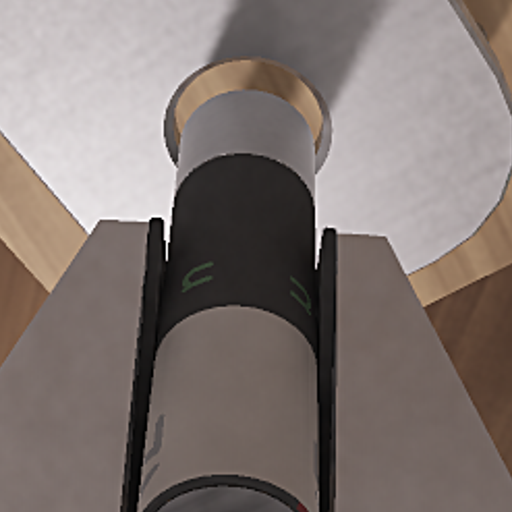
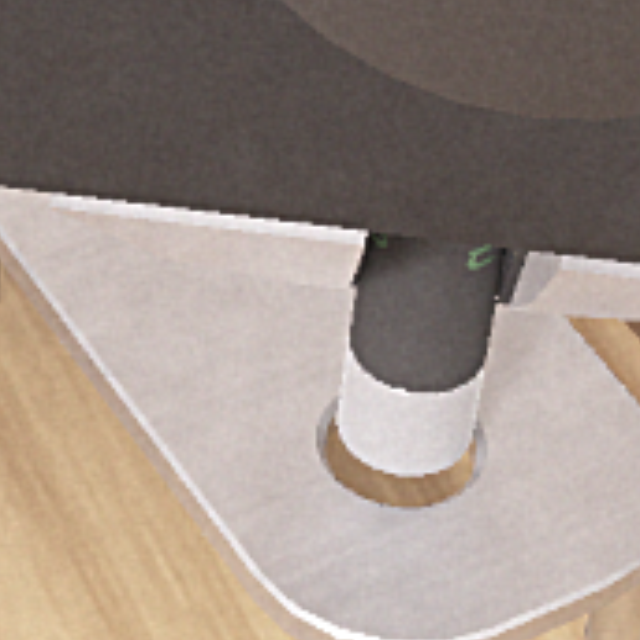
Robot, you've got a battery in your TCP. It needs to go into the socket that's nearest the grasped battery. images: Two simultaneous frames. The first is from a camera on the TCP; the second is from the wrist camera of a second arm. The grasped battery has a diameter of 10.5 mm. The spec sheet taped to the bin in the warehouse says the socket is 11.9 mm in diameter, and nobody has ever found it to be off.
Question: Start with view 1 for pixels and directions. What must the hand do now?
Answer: It's lined up and straight, so push it straight in.
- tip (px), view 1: (247, 146)
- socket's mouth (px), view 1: (248, 132)
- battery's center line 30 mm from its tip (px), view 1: (234, 390)
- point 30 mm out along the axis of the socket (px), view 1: (235, 369)
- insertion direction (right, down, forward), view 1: [0.00, -0.63, 0.78]
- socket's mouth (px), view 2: (401, 442)
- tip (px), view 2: (404, 427)
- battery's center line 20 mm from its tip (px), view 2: (433, 248)
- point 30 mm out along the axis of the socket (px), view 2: (445, 170)
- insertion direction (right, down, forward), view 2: [-0.09, 0.72, 0.69]
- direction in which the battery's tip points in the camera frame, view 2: [-0.09, 0.72, 0.69]
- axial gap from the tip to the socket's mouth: 1.9 mm
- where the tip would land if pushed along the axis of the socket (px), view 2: (401, 443)
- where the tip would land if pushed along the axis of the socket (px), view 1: (248, 134)
